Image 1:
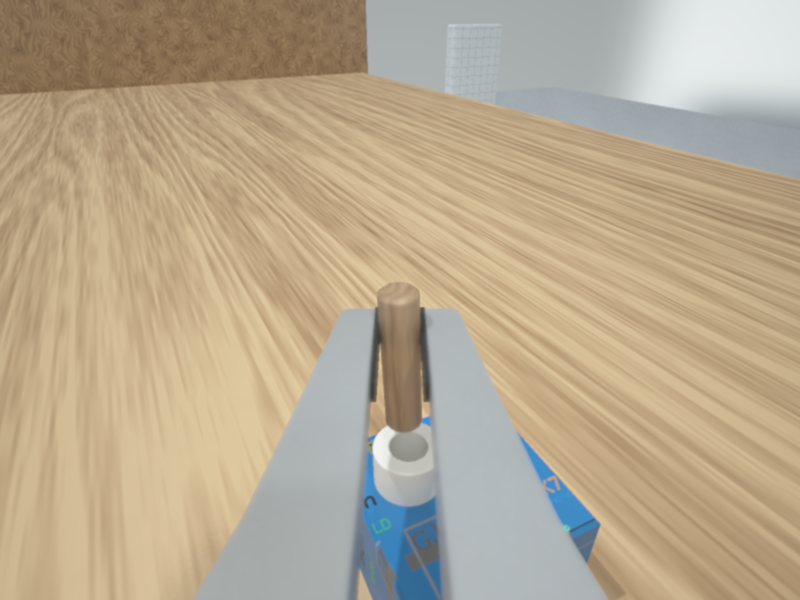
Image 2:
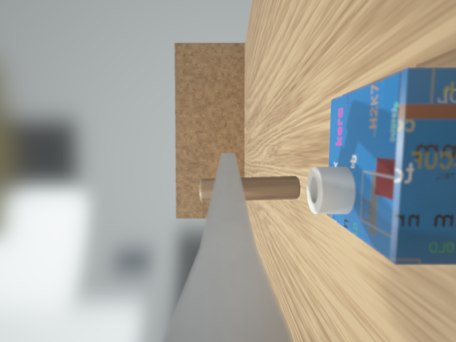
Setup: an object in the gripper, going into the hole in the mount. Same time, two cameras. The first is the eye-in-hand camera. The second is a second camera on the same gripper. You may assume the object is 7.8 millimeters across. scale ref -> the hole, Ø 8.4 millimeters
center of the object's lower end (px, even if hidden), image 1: x=403, y=421
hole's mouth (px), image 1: x=408, y=445
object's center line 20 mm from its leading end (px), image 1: x=400, y=346
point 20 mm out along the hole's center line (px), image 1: x=409, y=373
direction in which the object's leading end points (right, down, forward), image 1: [0.04, 0.86, 0.52]
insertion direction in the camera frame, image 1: [0.00, 0.86, 0.52]
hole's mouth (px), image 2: x=313, y=190
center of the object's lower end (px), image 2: x=298, y=187
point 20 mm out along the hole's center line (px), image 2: x=251, y=190
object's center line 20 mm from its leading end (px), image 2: x=238, y=189
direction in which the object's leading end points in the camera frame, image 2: [1.00, -0.03, -0.02]
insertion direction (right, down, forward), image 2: [1.00, 0.00, 0.00]
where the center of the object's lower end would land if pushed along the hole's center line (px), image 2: x=310, y=187
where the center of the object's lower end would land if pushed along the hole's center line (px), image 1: x=403, y=434
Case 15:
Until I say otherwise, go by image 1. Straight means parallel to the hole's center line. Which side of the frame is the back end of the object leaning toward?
Left
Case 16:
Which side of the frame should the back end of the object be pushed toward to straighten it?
Right
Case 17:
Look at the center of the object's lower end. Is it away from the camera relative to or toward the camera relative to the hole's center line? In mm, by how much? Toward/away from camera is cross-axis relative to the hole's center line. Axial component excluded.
2.9 mm away
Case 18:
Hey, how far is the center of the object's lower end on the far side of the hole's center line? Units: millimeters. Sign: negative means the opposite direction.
2.9
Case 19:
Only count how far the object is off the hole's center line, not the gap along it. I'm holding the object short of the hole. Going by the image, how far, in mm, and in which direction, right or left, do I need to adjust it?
1.0 mm, right
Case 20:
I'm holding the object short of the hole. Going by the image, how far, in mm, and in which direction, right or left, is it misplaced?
1.0 mm, left
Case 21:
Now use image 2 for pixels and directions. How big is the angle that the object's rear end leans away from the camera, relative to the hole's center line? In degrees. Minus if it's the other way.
1
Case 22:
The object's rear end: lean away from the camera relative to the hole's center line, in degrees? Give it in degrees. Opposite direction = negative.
1
